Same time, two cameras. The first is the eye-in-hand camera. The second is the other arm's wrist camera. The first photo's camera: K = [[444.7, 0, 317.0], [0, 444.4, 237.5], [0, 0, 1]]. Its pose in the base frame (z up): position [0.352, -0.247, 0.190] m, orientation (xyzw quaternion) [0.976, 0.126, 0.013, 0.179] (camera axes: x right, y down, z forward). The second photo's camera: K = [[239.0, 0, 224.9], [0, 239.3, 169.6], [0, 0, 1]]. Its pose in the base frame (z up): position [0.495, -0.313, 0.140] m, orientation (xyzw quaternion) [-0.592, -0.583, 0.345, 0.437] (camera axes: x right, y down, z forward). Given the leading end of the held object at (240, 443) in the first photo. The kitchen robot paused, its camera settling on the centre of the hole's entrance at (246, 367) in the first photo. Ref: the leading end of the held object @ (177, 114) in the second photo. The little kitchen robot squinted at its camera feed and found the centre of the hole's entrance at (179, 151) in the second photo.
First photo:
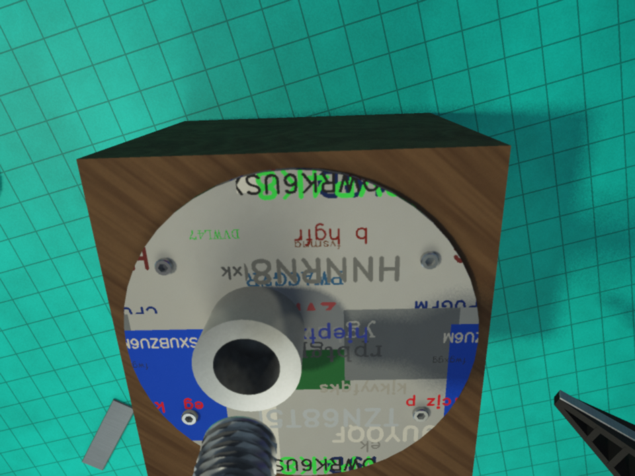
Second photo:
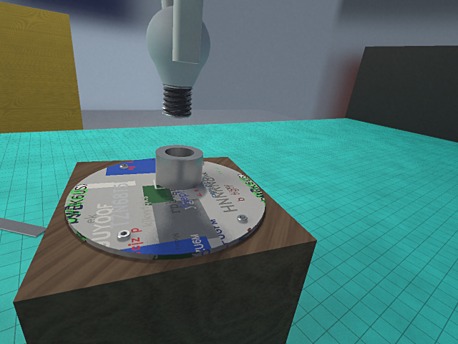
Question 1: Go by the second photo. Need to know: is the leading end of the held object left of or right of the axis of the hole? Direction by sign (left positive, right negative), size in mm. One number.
2.2
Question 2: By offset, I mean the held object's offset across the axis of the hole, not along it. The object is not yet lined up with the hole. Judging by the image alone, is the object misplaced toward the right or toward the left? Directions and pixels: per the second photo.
Toward the left
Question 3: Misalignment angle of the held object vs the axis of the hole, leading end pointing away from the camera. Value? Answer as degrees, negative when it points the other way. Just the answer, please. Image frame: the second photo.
3
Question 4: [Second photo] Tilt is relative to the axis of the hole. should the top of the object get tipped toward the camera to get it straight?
no
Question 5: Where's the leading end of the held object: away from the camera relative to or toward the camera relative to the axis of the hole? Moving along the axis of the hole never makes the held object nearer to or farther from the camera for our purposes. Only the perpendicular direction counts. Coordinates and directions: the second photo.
Toward
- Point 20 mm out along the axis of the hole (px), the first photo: (231, 422)
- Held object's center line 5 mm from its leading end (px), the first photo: (237, 461)
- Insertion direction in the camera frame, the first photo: [0.02, -0.35, 0.94]
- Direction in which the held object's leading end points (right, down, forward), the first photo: [-0.03, -0.36, 0.93]
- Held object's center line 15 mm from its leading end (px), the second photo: (177, 88)
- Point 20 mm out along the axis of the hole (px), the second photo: (180, 120)
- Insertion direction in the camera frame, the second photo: [-0.10, 0.92, 0.38]
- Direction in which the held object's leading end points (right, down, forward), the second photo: [-0.11, 0.90, 0.43]
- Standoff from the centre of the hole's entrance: 23.5 mm
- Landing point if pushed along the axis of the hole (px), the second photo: (176, 153)
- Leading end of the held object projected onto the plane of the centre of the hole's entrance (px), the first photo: (255, 375)
